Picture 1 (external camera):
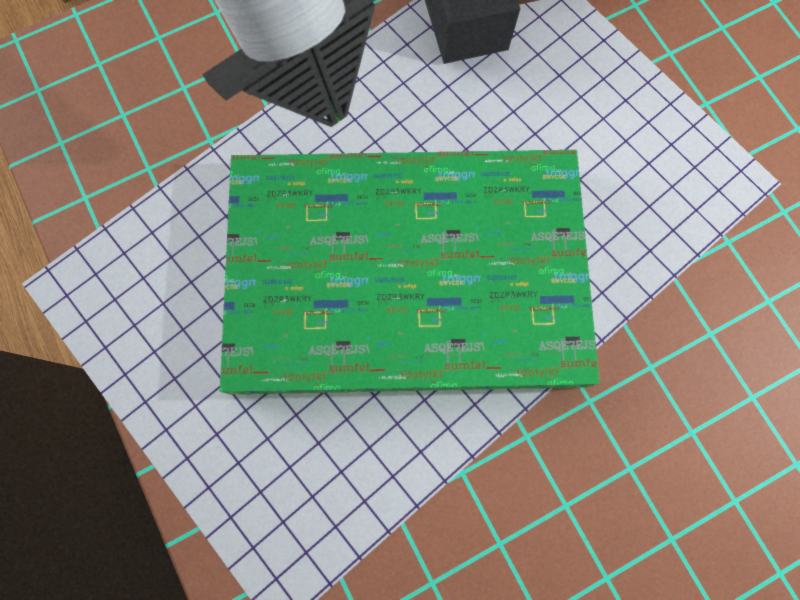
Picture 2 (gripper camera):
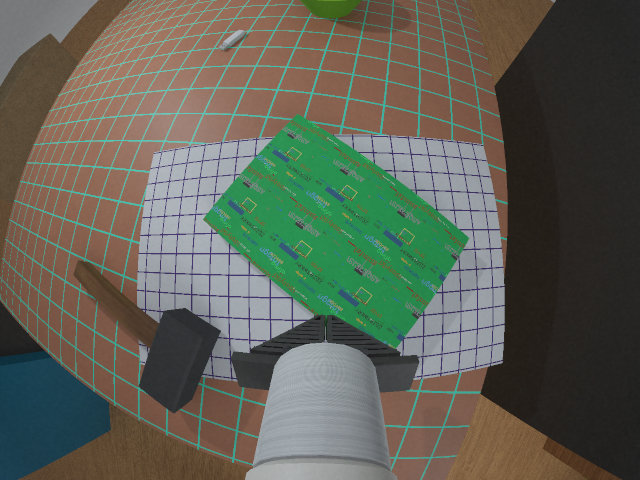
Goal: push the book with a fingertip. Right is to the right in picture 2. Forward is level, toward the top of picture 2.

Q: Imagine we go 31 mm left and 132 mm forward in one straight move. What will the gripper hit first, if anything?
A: Nothing
